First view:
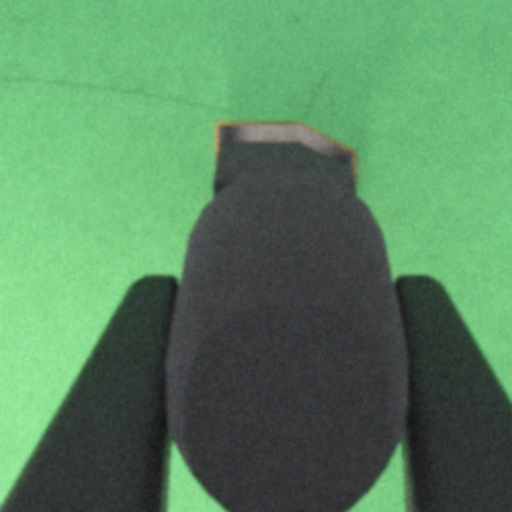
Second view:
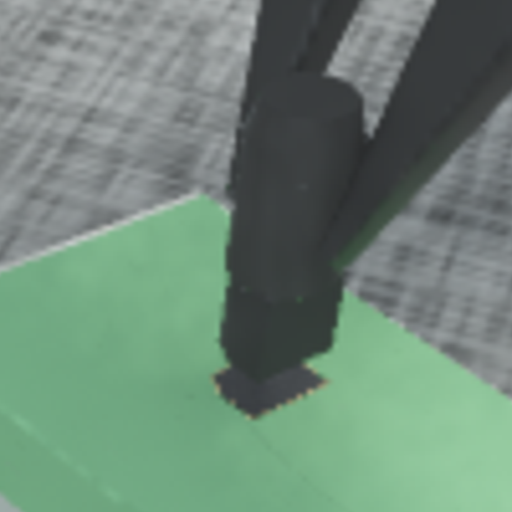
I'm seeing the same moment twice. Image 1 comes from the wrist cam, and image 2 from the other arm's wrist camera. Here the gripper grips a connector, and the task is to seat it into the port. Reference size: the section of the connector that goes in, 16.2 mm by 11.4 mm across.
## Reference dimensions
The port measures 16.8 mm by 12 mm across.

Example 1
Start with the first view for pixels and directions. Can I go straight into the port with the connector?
Yes. It's lined up and straight, so slide it straight in.
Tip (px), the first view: [286, 232]
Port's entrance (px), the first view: [286, 217]
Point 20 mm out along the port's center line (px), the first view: [286, 282]
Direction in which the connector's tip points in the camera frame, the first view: [0.00, -0.15, 0.99]
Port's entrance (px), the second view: [265, 381]
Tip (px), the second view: [269, 349]
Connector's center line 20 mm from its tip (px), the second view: [288, 238]
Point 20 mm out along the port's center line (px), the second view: [283, 273]
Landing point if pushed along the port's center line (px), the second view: [264, 382]
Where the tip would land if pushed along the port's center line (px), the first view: [286, 214]
